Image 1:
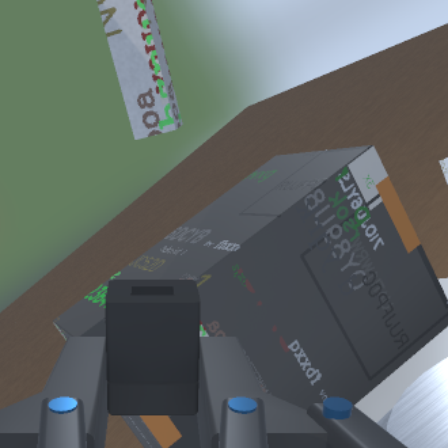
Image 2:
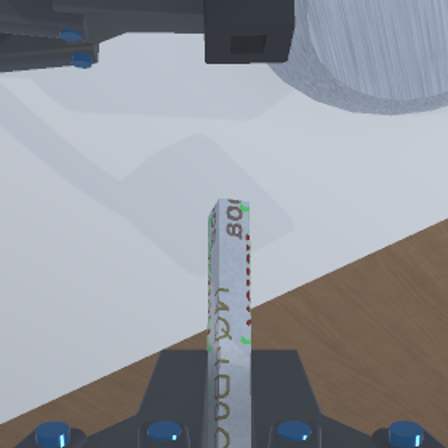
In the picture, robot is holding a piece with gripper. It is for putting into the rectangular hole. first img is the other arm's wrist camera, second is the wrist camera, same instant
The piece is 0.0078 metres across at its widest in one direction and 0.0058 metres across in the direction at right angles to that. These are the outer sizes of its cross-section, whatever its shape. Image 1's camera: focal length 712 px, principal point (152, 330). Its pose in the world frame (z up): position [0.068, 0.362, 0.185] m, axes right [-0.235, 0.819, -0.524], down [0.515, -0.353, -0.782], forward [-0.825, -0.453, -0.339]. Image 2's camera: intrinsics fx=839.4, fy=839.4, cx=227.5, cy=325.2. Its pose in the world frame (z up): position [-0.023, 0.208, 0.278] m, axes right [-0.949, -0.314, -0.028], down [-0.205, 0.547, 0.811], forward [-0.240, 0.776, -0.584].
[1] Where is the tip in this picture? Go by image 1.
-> (159, 132)

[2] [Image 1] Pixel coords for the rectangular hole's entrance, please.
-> (152, 290)

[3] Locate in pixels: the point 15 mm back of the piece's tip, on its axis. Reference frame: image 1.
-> (136, 46)

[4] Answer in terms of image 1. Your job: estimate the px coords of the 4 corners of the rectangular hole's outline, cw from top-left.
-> (131, 286), (173, 286), (174, 295), (131, 295)

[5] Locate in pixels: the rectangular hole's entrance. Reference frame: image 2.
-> (247, 45)

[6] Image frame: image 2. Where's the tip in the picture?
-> (228, 209)

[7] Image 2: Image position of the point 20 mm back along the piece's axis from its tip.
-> (228, 309)

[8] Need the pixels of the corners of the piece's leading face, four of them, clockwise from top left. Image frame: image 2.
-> (219, 197), (249, 201), (237, 220), (208, 216)

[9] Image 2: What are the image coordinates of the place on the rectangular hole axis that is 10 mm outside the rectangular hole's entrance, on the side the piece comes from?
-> (249, 96)

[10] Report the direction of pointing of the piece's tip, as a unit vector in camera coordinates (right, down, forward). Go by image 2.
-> [0.00, -0.94, 0.33]

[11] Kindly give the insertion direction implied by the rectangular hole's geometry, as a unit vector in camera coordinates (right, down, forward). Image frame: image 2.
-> [-0.03, -1.00, 0.07]

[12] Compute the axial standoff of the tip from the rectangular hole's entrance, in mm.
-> 31.0 mm

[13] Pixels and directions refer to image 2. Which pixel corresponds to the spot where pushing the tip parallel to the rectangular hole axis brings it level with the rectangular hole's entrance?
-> (224, 48)

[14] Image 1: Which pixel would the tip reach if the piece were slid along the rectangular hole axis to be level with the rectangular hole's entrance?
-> (158, 296)

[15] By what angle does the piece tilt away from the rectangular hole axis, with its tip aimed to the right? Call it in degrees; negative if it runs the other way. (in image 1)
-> 15

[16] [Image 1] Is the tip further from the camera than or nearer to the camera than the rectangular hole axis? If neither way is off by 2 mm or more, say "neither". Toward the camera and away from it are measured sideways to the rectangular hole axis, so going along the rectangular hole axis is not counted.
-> Nearer

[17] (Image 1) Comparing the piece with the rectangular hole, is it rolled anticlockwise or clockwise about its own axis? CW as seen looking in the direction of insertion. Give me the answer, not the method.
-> Clockwise

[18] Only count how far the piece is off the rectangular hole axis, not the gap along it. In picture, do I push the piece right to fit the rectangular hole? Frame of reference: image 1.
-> No

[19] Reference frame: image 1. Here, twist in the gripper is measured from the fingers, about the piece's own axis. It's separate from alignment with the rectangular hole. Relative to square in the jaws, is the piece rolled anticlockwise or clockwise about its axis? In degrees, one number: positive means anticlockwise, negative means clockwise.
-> -16

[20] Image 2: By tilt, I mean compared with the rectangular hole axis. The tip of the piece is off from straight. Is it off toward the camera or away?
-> away

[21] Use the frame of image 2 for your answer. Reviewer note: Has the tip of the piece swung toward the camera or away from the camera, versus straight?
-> The tip has swung 15° away from the camera.
